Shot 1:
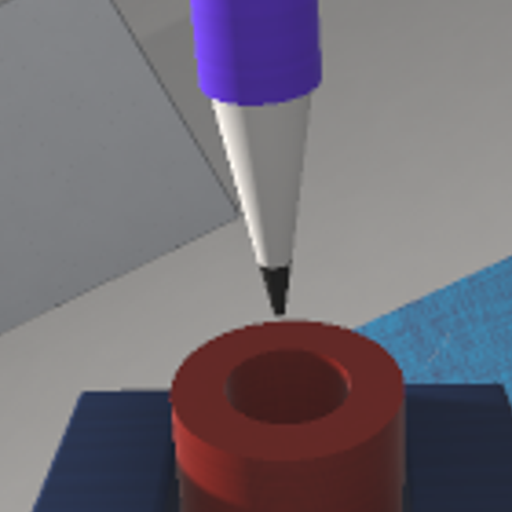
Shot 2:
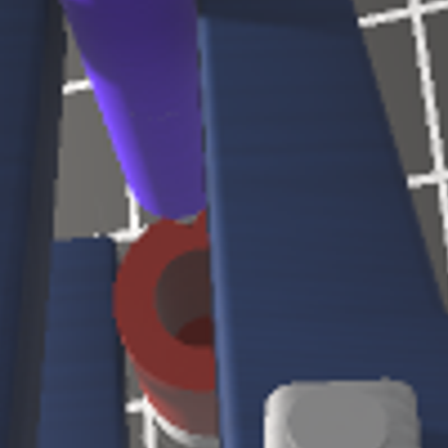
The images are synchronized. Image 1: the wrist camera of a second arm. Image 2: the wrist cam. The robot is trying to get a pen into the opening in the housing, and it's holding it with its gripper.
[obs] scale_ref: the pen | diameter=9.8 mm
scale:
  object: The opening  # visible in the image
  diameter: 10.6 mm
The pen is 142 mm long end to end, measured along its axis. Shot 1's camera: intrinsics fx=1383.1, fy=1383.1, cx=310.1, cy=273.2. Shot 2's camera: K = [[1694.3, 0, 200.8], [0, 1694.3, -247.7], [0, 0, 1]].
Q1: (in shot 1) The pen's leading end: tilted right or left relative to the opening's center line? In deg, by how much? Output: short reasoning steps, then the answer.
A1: Leading end at (279, 313)
20 mm back along its center line: (262, 104)
If it were straight, that would be at (270, 105)
The difference has a component of 7.5 px left
At about 12.44 px/mm, that's 7.5 / 12.44 = 0.6 mm
Its tail end leans asin(0.6 / 20) = 2° that way, so its leading end points right
Answer: 2 degrees right
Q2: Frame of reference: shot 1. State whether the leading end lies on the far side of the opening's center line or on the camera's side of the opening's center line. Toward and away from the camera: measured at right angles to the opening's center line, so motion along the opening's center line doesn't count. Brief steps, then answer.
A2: Leading end at (279, 313), opening at (287, 385)
Gap along the axis ≈ 2.0 mm
Pushed straight in, it lands at (280, 332)
Its miss has a component of 53.5 px away from the camera
Scale that way ≈ 6.72 px/mm
Offset = 53.5 / 6.72 = 8.0 mm
Answer: Far side
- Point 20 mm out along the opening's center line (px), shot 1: (279, 174)
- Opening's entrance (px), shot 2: (202, 297)
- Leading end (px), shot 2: (189, 221)
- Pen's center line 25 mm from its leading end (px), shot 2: (173, 161)
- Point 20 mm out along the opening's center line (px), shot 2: (197, 260)
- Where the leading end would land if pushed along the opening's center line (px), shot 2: (189, 225)
